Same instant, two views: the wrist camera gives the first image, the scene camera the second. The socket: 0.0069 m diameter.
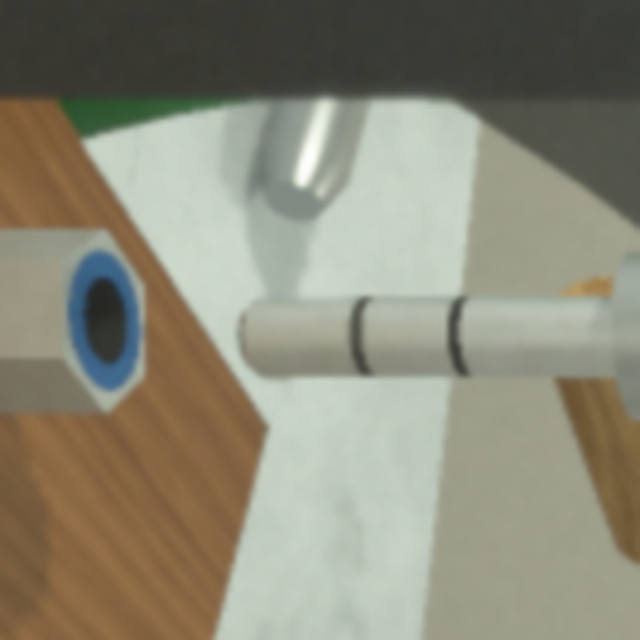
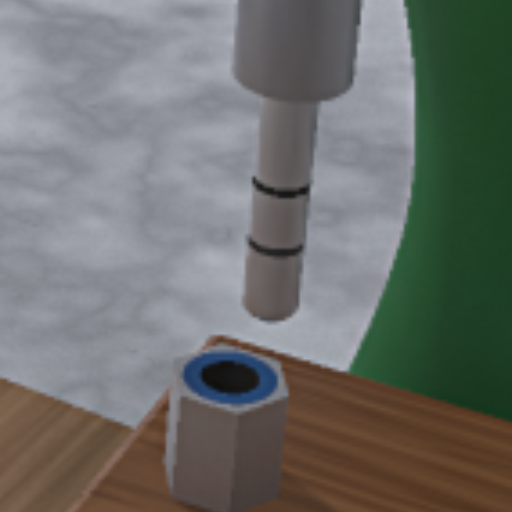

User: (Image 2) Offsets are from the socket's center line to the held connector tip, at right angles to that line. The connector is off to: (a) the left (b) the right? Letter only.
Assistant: b
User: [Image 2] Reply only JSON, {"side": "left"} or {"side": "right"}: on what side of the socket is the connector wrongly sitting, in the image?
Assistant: {"side": "right"}
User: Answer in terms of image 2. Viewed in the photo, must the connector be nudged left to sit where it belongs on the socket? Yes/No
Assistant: Yes
